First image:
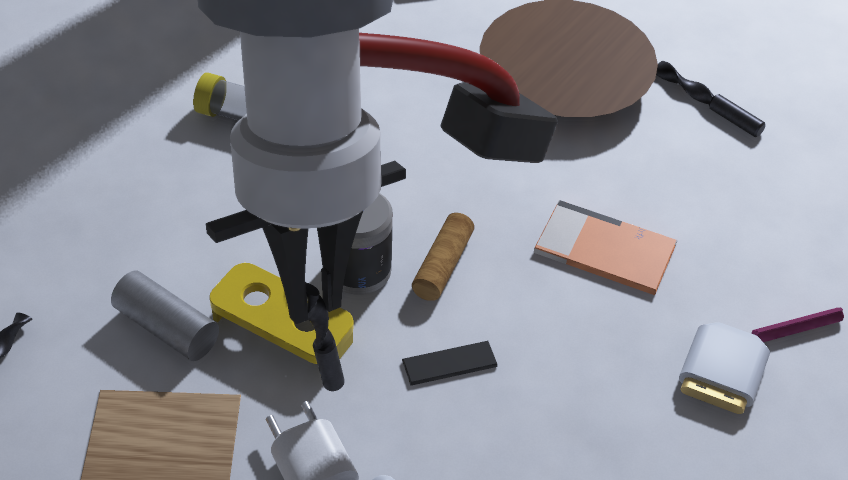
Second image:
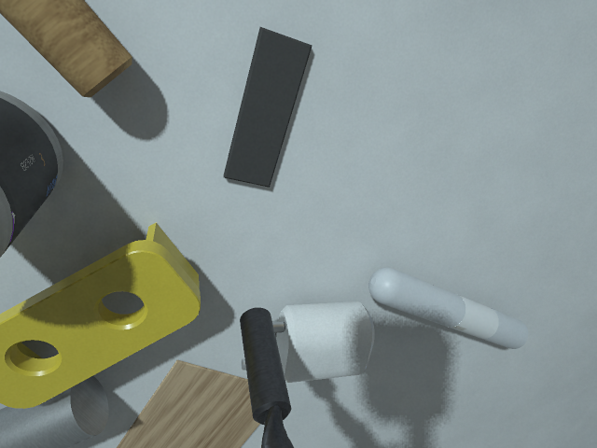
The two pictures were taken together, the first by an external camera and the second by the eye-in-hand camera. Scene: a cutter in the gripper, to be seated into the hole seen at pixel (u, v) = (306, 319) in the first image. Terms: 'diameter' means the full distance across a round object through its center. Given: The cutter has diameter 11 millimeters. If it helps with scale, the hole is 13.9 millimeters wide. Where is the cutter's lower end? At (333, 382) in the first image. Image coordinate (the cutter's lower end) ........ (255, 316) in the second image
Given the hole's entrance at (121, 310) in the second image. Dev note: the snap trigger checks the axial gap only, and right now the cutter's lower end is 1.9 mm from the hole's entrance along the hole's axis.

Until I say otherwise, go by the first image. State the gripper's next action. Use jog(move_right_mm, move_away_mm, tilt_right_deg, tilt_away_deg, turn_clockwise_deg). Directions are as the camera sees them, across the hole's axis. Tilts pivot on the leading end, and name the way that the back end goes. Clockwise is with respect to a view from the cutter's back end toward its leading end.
jog(-12.3, 41.7, 7, 3, 0)
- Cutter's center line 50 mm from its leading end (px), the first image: (319, 327)
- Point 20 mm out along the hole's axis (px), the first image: (305, 295)
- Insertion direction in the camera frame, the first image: [-0.03, 0.65, 0.76]
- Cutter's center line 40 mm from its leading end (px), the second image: (275, 429)
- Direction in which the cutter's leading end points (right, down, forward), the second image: [-0.22, -0.57, 0.79]
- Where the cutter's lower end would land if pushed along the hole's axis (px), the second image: (254, 312)
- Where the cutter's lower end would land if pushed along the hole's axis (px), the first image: (334, 385)
